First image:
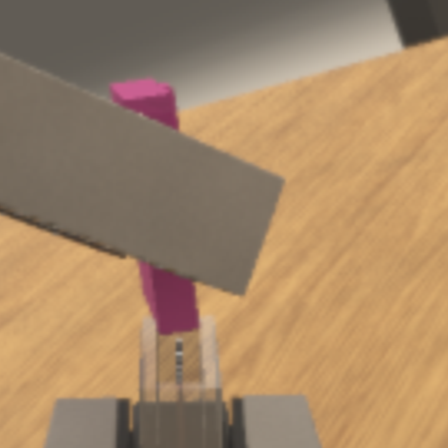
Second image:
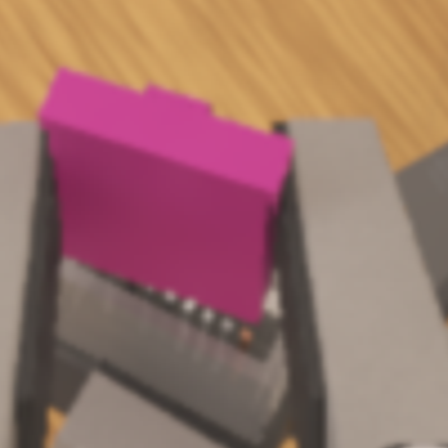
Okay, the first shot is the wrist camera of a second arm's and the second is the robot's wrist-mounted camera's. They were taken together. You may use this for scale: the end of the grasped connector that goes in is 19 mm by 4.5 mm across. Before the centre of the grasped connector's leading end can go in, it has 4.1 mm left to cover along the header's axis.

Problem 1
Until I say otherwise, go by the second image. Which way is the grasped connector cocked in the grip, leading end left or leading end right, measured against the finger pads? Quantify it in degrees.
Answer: 0.0°
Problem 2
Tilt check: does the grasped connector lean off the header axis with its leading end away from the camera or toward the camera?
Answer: away
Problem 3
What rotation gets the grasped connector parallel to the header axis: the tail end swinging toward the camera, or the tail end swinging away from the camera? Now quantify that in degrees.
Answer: away, 5.3°
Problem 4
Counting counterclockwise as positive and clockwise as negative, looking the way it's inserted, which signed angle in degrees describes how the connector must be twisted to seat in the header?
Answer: -7.0°
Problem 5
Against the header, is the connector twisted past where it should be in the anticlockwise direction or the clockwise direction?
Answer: anticlockwise
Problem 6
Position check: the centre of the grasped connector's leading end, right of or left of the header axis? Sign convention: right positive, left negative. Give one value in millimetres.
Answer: -1.7
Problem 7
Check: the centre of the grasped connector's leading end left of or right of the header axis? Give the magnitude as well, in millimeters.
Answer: left, 1.7 mm
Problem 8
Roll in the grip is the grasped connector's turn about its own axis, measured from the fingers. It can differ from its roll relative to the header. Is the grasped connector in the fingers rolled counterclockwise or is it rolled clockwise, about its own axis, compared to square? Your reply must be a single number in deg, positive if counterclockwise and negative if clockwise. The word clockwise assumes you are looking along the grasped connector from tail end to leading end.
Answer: -20.9
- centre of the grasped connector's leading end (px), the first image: (170, 311)
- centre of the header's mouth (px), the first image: (179, 350)
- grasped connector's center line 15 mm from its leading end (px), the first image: (151, 184)
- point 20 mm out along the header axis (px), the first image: (174, 179)
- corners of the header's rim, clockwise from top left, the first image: (156, 321), (199, 321), (204, 382), (155, 383)
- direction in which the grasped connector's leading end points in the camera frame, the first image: [0.14, 0.98, 0.13]
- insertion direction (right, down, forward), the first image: [0.03, 0.98, 0.21]
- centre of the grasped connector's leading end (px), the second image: (167, 269)
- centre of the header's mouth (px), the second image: (181, 292)
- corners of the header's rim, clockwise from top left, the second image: (102, 223), (288, 319), (265, 364), (76, 265)
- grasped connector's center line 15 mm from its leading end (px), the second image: (165, 192)
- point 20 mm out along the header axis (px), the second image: (206, 176)
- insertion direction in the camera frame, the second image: [-0.07, 0.70, 0.71]
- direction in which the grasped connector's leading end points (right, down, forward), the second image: [0.04, 0.65, 0.76]
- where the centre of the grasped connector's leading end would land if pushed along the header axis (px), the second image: (163, 292)
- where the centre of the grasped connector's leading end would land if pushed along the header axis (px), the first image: (171, 345)
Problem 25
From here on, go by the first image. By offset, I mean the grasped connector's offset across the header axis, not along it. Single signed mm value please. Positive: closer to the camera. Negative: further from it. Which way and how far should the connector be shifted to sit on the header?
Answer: 1.5
